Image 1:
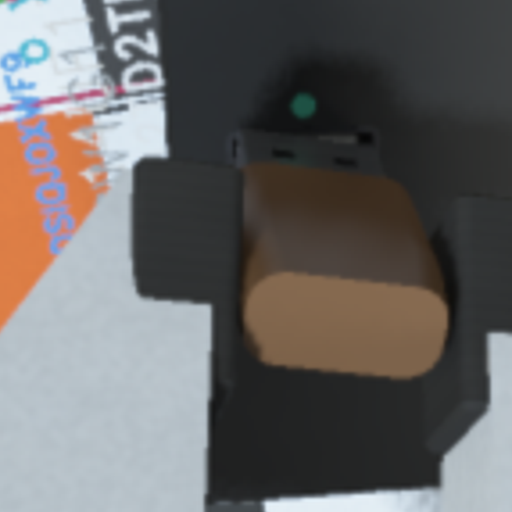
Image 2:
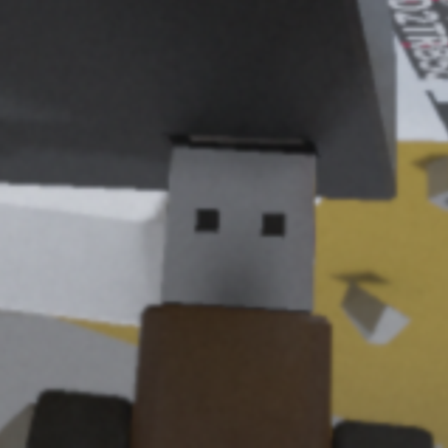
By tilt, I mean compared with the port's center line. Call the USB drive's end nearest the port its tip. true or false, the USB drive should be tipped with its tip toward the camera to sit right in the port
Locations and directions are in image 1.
true

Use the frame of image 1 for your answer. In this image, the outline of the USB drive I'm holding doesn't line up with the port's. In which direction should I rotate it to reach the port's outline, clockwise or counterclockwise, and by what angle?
Counterclockwise, 10°.

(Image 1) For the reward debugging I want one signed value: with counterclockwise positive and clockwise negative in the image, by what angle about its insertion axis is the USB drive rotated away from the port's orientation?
-10°
